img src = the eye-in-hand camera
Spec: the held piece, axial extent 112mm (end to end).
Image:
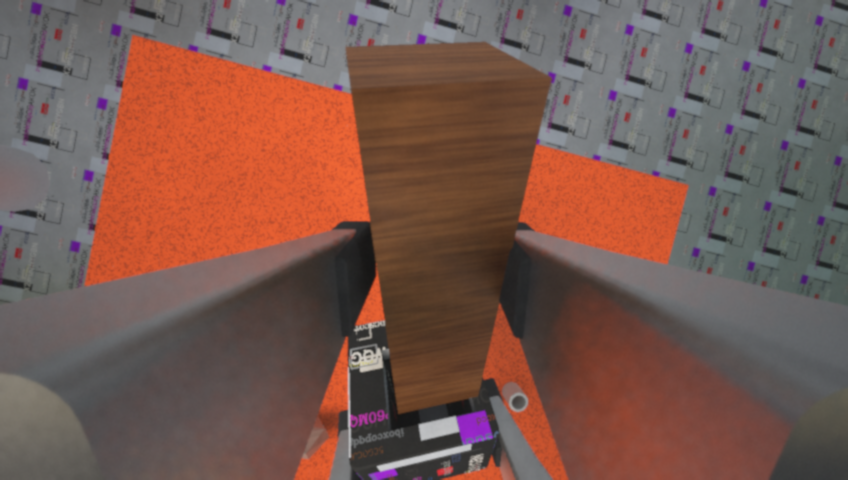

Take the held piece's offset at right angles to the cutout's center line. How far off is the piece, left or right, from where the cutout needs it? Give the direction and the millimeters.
2.8 mm right
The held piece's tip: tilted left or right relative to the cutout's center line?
left
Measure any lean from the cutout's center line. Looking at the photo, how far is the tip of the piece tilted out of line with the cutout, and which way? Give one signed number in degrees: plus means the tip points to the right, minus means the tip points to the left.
-4°
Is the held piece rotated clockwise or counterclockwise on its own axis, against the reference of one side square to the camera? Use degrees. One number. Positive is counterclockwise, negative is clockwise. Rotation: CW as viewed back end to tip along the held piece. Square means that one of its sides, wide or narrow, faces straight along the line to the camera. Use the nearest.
13
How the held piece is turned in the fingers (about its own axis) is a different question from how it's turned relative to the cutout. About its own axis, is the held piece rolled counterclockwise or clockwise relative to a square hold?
counterclockwise
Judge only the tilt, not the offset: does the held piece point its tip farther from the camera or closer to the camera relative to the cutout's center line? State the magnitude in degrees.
3° closer
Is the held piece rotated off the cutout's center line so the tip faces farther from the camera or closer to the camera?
closer
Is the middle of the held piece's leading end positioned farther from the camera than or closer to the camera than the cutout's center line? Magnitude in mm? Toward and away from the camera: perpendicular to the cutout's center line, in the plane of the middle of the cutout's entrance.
0.4 mm closer
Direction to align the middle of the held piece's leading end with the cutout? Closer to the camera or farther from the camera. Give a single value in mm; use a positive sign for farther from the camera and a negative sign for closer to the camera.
0.4
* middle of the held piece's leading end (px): (430, 367)
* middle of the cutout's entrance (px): (424, 378)
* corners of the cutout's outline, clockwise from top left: (381, 350), (454, 335), (475, 411), (388, 431)
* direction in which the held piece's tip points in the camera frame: [0.00, 0.74, 0.67]
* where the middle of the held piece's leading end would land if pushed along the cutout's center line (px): (431, 378)
